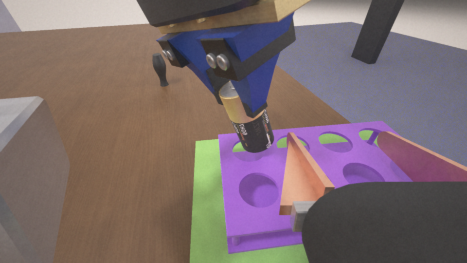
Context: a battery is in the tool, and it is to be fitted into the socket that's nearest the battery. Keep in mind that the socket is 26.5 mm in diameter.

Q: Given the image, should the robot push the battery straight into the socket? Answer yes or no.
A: No. Swing the battery's top 19 deg right and 3 deg away from the camera, pivoting on its lower end. Move the battery 6.7 mm left and 3.2 mm towards the camera. Then guide it straight in.
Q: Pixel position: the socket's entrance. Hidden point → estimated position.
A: (248, 149)
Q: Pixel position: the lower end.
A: (257, 140)
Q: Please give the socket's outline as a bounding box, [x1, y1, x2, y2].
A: [232, 138, 265, 161]
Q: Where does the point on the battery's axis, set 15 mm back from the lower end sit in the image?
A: (252, 126)
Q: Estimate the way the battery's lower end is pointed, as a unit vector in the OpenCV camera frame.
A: [0.34, 0.72, 0.61]
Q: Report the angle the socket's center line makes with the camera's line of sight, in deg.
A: 45
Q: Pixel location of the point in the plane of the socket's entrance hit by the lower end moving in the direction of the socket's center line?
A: (257, 147)
